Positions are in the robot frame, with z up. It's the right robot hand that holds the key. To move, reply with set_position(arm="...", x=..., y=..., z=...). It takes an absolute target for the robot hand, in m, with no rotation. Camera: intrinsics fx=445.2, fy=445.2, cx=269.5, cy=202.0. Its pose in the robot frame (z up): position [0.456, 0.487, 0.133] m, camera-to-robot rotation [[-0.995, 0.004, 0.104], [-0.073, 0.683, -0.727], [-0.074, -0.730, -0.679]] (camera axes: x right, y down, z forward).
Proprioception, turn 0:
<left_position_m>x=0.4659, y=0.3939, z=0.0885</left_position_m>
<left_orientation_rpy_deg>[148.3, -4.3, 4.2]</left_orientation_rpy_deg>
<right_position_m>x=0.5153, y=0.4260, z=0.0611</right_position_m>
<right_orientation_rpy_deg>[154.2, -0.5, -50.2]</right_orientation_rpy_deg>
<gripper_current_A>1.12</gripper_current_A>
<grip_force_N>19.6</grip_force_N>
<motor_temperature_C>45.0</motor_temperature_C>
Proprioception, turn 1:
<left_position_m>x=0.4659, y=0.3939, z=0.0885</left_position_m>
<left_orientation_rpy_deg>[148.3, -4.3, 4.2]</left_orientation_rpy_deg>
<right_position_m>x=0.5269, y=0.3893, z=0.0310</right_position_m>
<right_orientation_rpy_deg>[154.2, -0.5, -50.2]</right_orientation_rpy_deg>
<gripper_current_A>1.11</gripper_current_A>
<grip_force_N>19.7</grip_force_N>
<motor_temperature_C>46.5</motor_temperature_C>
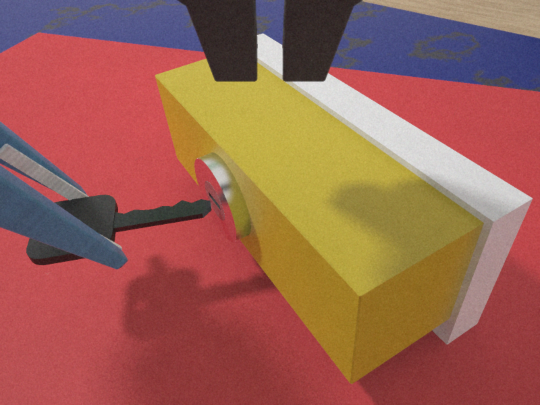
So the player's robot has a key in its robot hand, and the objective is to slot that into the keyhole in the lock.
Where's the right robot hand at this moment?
x=0.5269, y=0.3893, z=0.0310

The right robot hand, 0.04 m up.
set_position(arm="right", x=0.5269, y=0.3893, z=0.0710)
